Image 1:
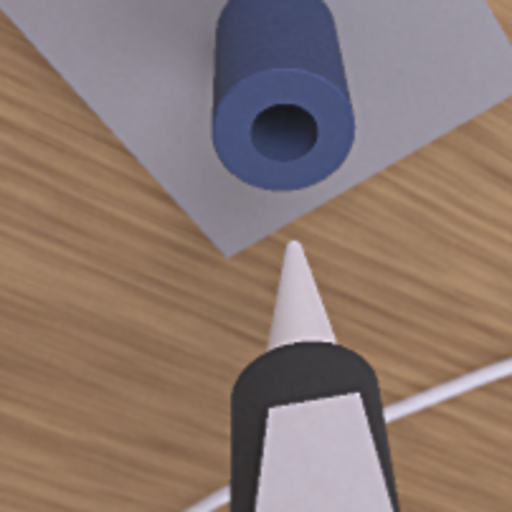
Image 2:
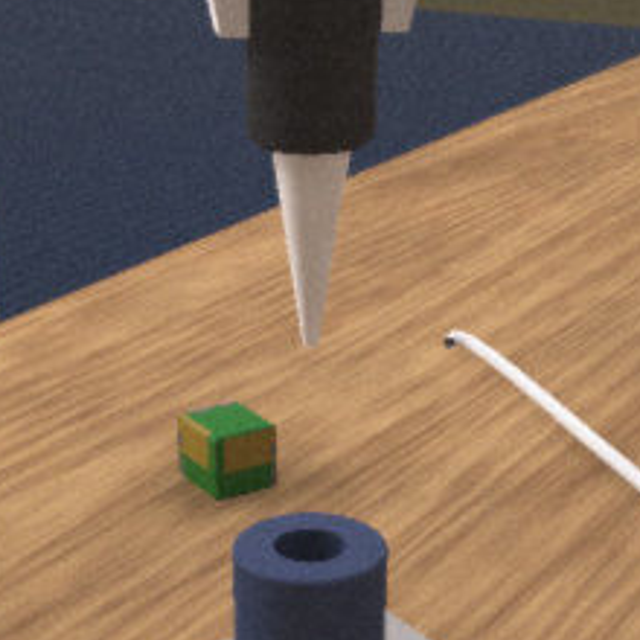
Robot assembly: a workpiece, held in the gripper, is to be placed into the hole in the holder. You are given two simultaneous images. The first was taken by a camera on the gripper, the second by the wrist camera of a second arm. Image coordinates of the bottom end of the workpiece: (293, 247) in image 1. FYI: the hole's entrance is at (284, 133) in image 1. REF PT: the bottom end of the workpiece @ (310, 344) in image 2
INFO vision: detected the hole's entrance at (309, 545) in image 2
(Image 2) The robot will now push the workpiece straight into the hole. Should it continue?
Yes. It's lined up and straight, so push it straight in.
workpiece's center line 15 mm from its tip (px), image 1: (299, 318)
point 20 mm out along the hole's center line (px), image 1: (289, 200)
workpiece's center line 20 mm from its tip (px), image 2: (311, 201)
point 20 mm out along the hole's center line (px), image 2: (310, 421)
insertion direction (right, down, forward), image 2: [0.01, 0.86, 0.51]
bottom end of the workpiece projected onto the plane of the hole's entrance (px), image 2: (310, 545)
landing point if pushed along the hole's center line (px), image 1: (284, 133)

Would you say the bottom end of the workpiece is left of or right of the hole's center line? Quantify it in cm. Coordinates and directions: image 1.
0.00 cm
